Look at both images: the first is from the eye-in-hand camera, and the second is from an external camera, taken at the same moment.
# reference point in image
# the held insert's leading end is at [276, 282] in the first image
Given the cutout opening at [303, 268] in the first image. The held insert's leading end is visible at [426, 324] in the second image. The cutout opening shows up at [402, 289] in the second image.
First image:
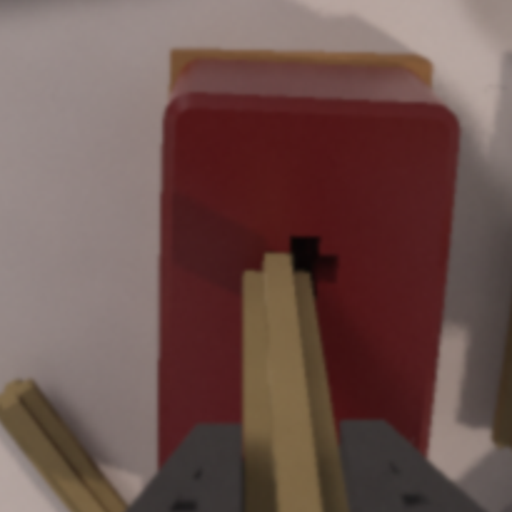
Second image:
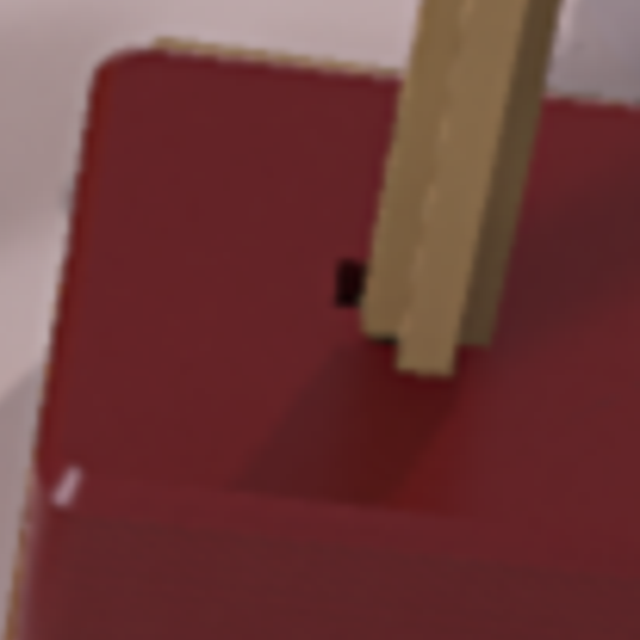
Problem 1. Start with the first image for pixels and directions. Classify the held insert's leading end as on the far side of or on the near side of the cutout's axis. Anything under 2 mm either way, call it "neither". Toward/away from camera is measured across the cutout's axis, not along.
neither
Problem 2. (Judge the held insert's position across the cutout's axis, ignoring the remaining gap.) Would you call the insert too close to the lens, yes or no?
No
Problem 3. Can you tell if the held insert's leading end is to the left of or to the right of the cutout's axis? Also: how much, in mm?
Left, 3.9 mm
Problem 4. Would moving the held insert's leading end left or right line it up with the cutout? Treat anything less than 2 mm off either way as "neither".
Right
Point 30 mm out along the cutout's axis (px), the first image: [318, 363]
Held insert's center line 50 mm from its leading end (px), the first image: [291, 480]
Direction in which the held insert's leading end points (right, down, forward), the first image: [-0.07, -0.16, 0.98]
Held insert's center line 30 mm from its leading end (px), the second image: [481, 46]
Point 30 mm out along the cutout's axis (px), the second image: [456, 12]
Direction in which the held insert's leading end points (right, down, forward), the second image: [-0.14, 0.71, 0.69]
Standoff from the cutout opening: 1.5 mm
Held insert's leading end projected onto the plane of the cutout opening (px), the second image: [423, 336]
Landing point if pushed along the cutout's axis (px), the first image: [275, 278]
